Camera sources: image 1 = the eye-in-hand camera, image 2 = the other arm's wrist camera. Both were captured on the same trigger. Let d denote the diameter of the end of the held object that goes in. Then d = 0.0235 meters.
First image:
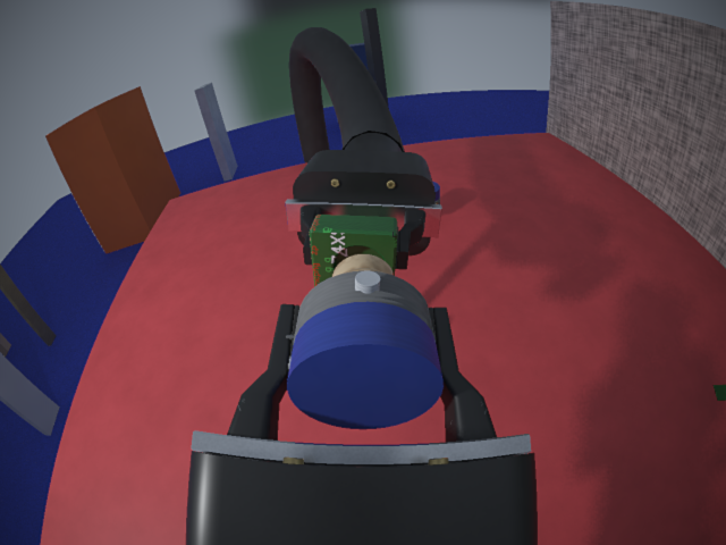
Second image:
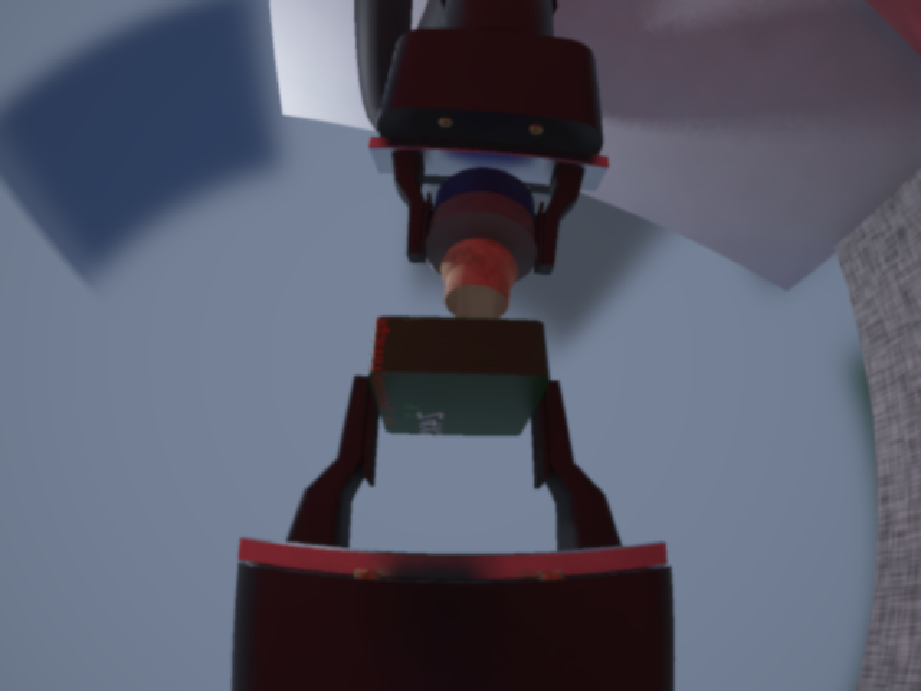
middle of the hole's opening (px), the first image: (359, 269)
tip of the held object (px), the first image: (363, 278)
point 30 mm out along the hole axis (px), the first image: (353, 310)
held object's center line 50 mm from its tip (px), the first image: (365, 389)
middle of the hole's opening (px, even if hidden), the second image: (468, 356)
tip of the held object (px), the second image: (476, 304)
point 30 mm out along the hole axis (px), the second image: (467, 273)
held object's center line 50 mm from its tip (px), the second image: (484, 210)
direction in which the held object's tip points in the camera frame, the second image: [-0.11, 0.88, -0.47]
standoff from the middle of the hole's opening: 31.3 mm
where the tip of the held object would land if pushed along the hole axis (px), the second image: (478, 384)
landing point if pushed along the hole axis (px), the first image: (368, 237)
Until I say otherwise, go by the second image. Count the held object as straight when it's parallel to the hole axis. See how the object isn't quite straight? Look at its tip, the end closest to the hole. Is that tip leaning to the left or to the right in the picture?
Left
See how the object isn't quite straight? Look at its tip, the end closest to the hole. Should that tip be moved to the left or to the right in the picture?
Right
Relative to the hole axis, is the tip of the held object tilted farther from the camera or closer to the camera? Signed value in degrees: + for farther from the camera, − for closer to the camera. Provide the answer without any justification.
0
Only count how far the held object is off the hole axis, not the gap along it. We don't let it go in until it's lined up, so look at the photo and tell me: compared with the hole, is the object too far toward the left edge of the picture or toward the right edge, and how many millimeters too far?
Toward the right edge, 2.7 mm
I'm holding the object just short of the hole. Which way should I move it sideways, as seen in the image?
Left.
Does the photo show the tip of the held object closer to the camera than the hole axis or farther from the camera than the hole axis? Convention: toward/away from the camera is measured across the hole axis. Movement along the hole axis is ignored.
farther
